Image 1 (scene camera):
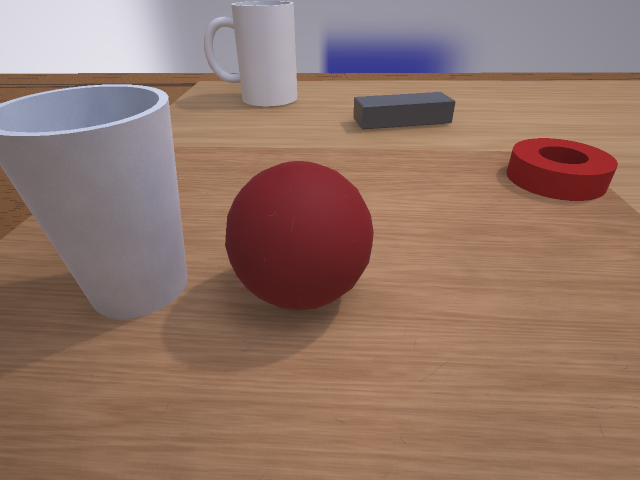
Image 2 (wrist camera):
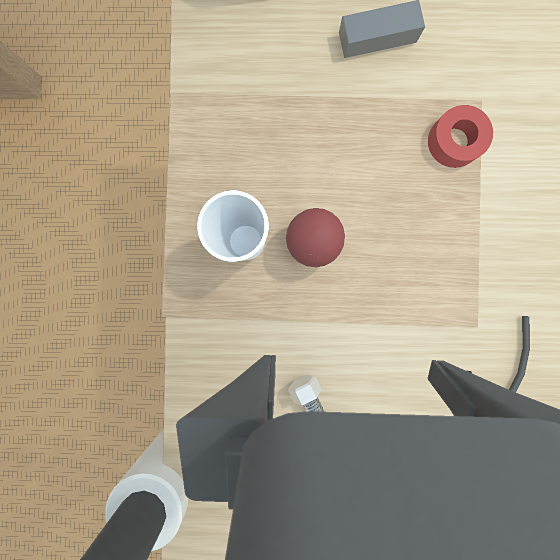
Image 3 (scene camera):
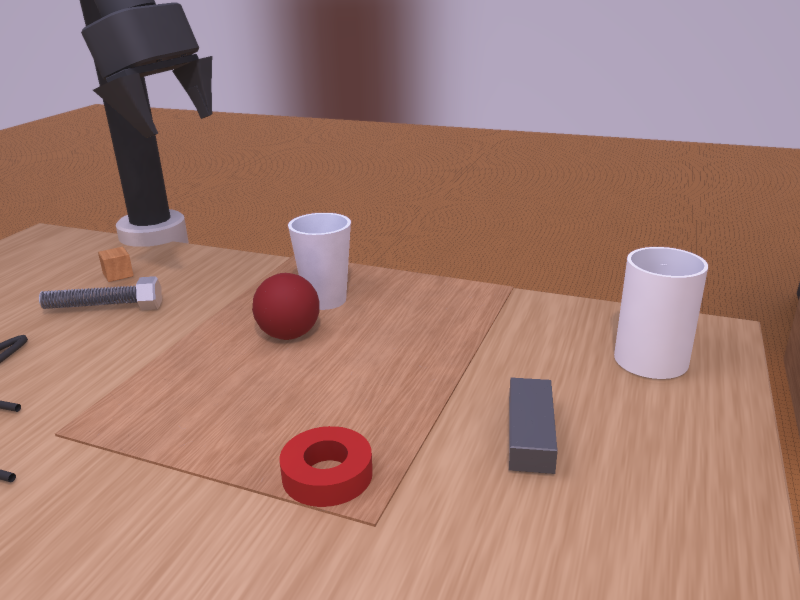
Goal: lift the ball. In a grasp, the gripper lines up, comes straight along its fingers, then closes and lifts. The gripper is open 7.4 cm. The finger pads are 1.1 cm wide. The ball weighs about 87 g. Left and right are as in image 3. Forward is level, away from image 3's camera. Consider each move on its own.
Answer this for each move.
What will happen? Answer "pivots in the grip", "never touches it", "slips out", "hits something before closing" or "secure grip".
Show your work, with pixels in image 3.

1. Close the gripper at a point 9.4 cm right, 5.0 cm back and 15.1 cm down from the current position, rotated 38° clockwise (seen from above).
Open fingertips: [252, 305] and [325, 286]
Their height above the table: 5.2 cm
Way in: clear.
The fingers overlap it by 1.5 cm from their tips.
They meet a corner or a slope.
That's too steep for friction to hold.
Answer: slips out

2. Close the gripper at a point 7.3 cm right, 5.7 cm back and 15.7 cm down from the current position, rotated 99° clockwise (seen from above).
Open fingertips: [238, 296] and [299, 313]
Their height above the table: 4.6 cm
Way in: clear.
The fingers overlap it by 1.9 cm from their tips.
They meet a corner or a slope.
That's too steep for friction to hold.
Answer: slips out
